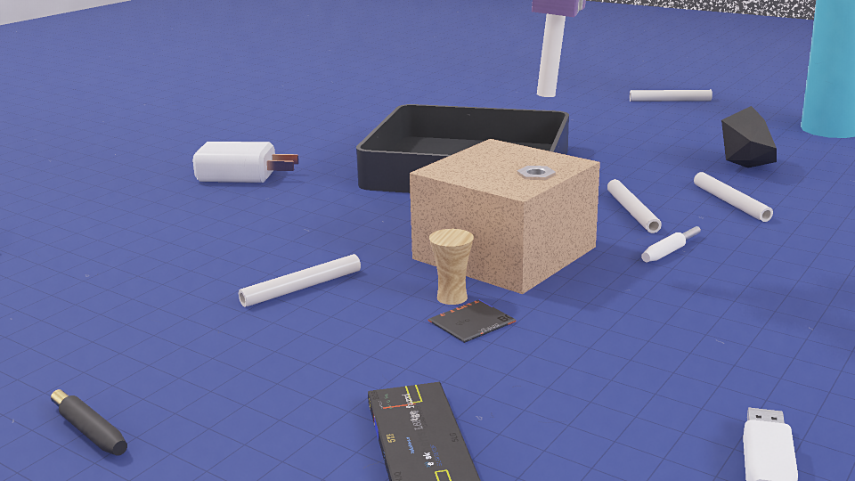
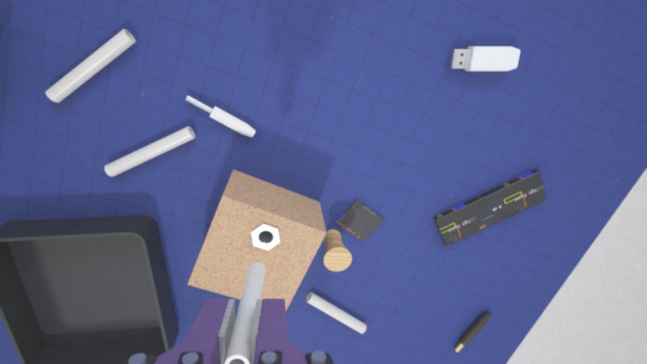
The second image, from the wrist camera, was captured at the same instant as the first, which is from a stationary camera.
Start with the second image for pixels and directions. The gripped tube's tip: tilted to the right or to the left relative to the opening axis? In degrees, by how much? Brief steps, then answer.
Tip at [256, 269]
50 mm back along its center line: [242, 338]
If it were straight, that would be at [247, 348]
The difference has a component of 5.6 px to the left
At about 2.68 px/mm, that's 5.6 / 2.68 = 2.1 mm
Its tail end leans asin(2.1 / 50) = 2° that way, so its tip points to the right
Final answer: right, 2°
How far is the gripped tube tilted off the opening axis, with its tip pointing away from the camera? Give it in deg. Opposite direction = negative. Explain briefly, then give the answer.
If it were straight, the gripped tube would be seen about 36° from end-on
It's seen about 31° from end-on
Its tail end leans 36 - 31 = 5° nearer to the camera, so its tip points further from the camera
Final answer: 5
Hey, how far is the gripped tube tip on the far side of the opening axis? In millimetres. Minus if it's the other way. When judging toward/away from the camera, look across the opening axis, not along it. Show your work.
The second image: tip at [256, 269], opening at [265, 237]
The first image: tip at [545, 94], opening at [536, 171]
Let g be the gap along the axis, d the offset away from the second image's camera, and s the offset to the right in the second image
s ≈ -3.0 mm
In the second image it looks 16.7 mm out along the axis: 0.51 g + 0.86 d + 0.01 s = 16.7
In the first image it looks 36.3 mm out along the axis: 0.94 g + 0.1 d - 0.32 s = 36.3
Solving: g = 37.9 mm, d = -3.0 mm
Final answer: -3.0
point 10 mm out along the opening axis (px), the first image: [536, 151]
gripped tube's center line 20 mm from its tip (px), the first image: [551, 52]
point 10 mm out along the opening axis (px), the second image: [264, 246]
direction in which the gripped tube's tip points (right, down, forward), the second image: [-0.08, -0.28, 0.96]
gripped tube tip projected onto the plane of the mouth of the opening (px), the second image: [261, 232]
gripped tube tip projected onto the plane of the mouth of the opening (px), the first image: [543, 170]
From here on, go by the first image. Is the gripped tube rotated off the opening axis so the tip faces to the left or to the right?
left
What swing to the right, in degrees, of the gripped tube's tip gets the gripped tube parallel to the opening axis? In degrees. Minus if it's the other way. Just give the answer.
6
